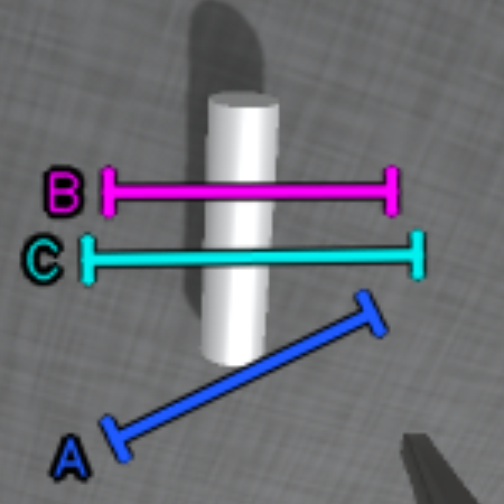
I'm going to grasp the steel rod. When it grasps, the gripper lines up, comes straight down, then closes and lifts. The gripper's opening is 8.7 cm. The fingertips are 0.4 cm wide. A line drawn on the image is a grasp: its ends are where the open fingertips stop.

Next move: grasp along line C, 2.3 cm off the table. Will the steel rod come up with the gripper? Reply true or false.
false
